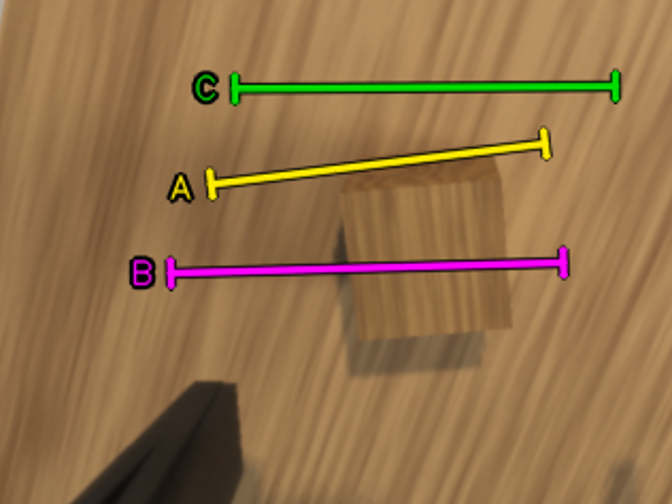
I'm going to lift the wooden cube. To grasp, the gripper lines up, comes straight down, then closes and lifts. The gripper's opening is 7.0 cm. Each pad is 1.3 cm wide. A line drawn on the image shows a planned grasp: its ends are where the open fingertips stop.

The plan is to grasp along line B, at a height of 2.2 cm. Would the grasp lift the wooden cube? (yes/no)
yes
